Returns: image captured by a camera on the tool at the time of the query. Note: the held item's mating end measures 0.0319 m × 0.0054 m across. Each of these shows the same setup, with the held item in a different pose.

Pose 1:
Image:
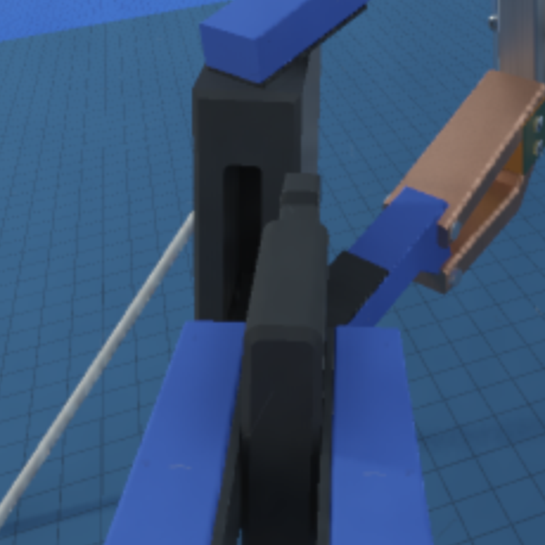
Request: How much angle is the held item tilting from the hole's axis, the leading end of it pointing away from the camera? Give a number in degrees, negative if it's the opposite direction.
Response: +2
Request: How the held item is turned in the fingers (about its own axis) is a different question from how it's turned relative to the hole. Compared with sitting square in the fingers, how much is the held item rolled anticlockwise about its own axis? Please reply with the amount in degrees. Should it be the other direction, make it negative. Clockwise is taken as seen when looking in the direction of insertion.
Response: 0

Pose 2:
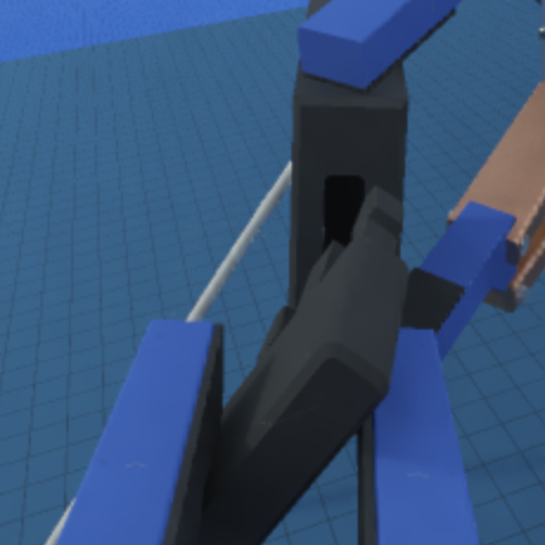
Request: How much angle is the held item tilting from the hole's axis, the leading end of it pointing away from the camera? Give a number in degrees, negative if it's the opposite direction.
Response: 0
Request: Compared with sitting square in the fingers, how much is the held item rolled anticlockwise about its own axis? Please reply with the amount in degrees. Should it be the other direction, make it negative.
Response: -31

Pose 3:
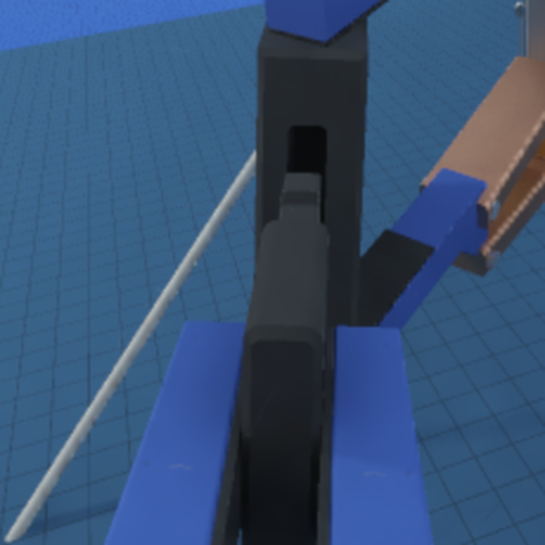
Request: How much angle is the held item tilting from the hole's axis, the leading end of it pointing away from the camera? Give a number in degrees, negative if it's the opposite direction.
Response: 0
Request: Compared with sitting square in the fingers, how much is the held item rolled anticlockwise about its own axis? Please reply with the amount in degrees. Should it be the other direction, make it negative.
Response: 0

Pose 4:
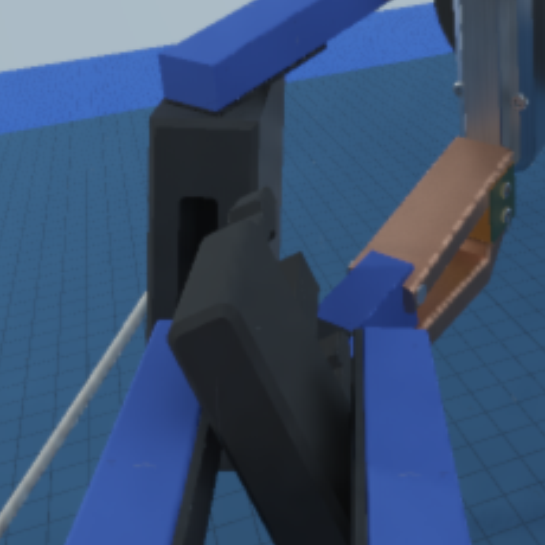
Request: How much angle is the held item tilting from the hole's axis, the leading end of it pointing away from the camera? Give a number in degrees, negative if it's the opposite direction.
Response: 0
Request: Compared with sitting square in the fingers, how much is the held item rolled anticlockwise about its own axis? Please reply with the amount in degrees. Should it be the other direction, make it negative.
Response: +28

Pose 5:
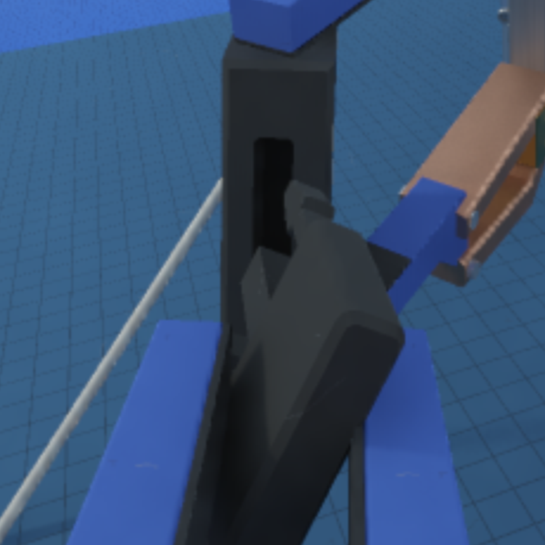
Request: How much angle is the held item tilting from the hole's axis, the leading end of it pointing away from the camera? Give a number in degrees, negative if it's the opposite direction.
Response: +5
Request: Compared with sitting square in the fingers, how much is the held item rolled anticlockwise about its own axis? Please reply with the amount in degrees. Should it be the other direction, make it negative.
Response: -25
